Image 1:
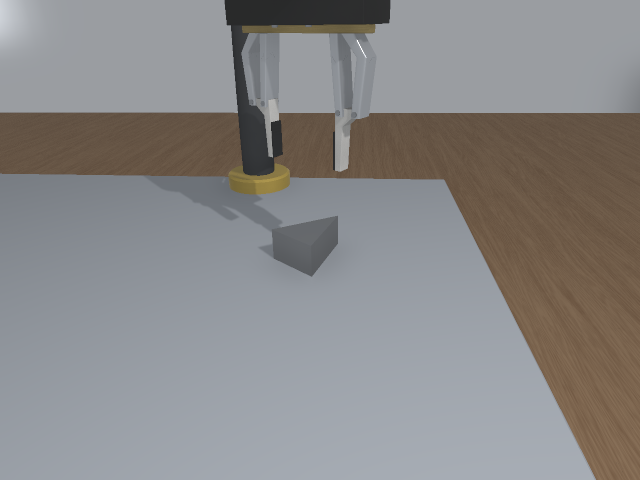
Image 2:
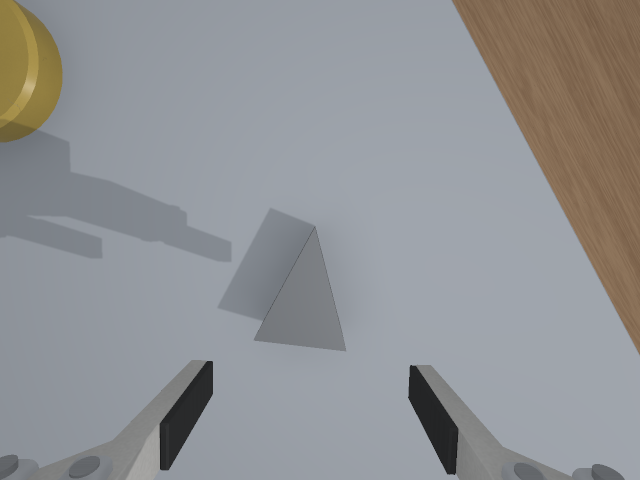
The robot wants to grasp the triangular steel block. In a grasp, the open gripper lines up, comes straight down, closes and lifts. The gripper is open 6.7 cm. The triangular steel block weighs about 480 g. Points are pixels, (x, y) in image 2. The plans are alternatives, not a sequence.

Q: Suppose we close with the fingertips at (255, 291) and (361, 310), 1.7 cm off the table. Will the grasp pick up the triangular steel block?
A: Yes.

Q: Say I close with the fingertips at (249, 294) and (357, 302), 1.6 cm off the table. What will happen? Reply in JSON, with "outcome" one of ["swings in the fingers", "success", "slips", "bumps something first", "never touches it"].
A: {"outcome": "success"}

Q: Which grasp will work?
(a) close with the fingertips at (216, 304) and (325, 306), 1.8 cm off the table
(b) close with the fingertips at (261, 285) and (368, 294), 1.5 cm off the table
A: (b)
